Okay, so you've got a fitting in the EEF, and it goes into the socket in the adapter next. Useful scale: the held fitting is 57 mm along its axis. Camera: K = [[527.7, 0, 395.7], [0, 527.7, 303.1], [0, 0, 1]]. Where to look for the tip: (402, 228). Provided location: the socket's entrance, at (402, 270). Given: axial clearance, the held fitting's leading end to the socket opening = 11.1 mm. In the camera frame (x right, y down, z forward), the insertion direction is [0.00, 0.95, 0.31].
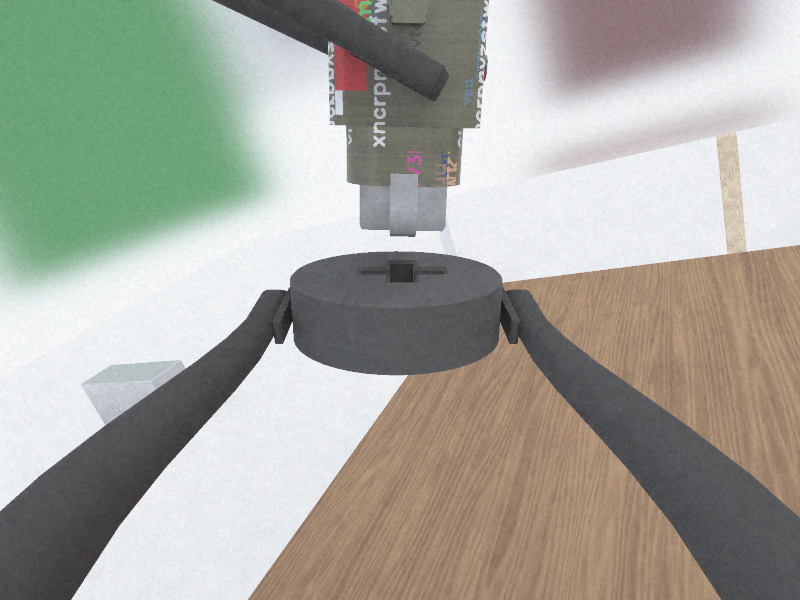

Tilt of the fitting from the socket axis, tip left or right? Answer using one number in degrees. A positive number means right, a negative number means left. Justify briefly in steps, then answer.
Tip at (402, 228)
30 mm back along its center line: (405, 102)
If it were straight, that would be at (402, 102)
The difference has a component of 2.7 px right
At about 4.22 px/mm, that's 2.7 / 4.22 = 0.6 mm
Its rear end leans asin(0.6 / 30) = 1° that way, so its tip points left
=> -1
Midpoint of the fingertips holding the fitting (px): (438, 92)
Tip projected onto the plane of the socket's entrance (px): (402, 270)
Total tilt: 2 degrees
